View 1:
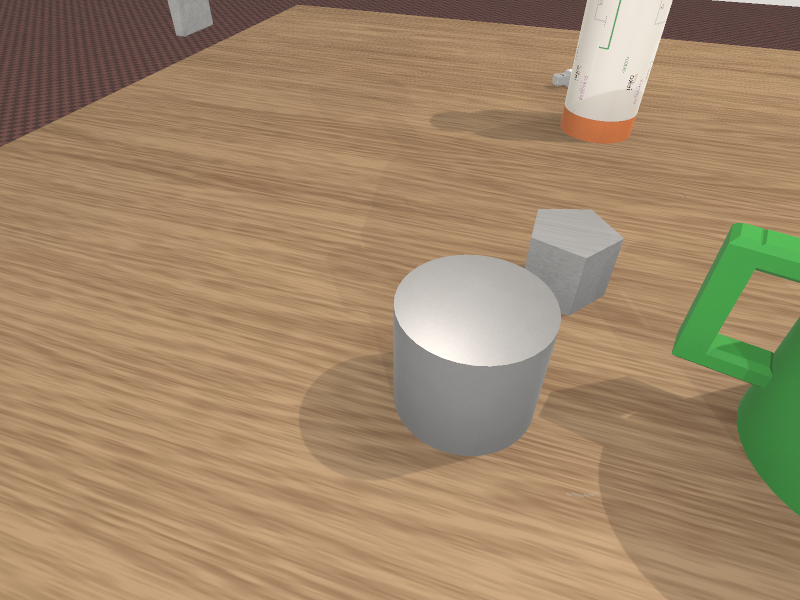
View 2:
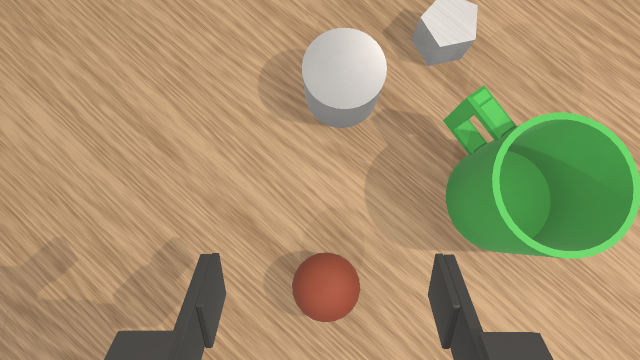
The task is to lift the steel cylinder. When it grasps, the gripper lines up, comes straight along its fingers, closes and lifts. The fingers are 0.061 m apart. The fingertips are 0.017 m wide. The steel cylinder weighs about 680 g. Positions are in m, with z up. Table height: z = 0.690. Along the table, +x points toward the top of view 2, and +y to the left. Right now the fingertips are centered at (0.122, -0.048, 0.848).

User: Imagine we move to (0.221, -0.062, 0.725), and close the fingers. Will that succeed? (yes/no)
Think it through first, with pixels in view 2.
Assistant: Open fingertips: (297, 89) and (397, 89)
Their height above the table: 0.035 m
Way in: clear.
The fingers overlap it by 0.016 m from their tips.
Width at the pads: 0.049 m
Once gripped, the pads press on it about 15° from head-on.
Weight: about 680 g
Center of mass: (342, 81)
The pads can hold that.
Answer: yes
